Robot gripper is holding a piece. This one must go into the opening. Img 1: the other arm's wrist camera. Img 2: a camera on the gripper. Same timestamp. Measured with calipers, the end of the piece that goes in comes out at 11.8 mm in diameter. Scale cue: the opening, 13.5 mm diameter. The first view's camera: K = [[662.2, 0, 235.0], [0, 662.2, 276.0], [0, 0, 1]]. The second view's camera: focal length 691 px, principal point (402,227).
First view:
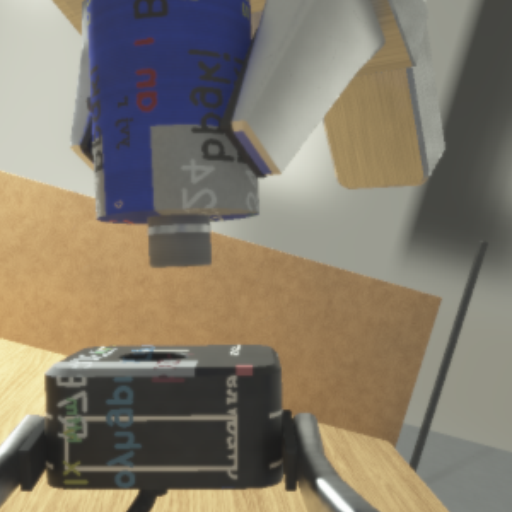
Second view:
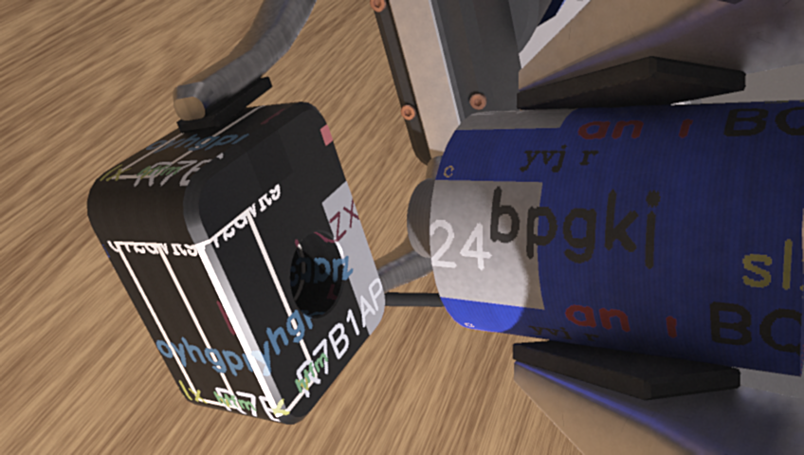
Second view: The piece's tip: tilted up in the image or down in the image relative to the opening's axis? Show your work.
Tip at (426,217)
30 mm back along its center line: (632,228)
If it were straight, that would be at (633,219)
The difference has a component of 9.3 px down in the image
At about 7.94 px/mm, that's 9.3 / 7.94 = 1.2 mm
Its rear end leans asin(1.2 / 30) = 2° that way, so its tip points up in the image
So: up

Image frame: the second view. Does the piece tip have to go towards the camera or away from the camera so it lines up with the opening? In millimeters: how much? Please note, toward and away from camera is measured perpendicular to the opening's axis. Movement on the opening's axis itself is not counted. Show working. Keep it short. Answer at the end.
The second view: tip at (426,217), opening at (319,274)
The first view: tip at (180,266), opening at (153,356)
Let g be the gap along the axis, d the offset away from the second view's camera, and s the offset downward in the second view
s ≈ -9.3 mm
In the second view it looks 15.2 mm out along the axis: 0.78 g + 0.62 d + 0.03 s = 15.2
In the first view it looks 16.7 mm out along the axis: 0.99 g - 0.1 d + 0.1 s = 16.7
Solving: g = 18.0 mm, d = 2.3 mm
So: towards, 2.3 mm

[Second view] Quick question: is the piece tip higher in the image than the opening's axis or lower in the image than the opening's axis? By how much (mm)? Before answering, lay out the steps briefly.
Tip at (426,217), opening at (319,274)
Gap along the axis ≈ 18.0 mm
Pushed straight in, it lands at (330,216)
Its miss has a component of 57.7 px up in the image
Scale that way ≈ 6.22 px/mm
Offset = 57.7 / 6.22 = 9.3 mm
So: higher, 9.3 mm
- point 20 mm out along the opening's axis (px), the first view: (152,256)
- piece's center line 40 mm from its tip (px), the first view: (171,54)
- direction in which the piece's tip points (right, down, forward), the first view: [0.04, 1.00, 0.00]
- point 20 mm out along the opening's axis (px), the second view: (428,281)
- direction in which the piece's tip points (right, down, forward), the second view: [-0.85, -0.05, 0.53]
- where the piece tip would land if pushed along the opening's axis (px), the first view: (182,361)

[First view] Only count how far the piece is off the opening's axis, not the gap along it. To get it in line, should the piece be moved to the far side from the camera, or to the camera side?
To the far side from the camera, 7.8 mm.

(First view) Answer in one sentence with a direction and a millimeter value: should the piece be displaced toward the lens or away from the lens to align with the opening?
It should be displaced 7.8 mm away from the lens.

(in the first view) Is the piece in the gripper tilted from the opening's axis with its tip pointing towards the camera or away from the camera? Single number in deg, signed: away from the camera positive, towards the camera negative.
-1
